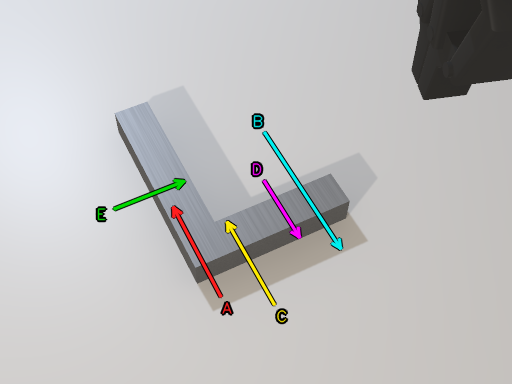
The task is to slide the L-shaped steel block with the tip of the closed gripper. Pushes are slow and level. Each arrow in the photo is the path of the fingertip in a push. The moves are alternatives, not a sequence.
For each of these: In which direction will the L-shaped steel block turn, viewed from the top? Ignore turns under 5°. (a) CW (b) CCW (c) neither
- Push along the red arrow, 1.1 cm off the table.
a
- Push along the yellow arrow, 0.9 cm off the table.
c
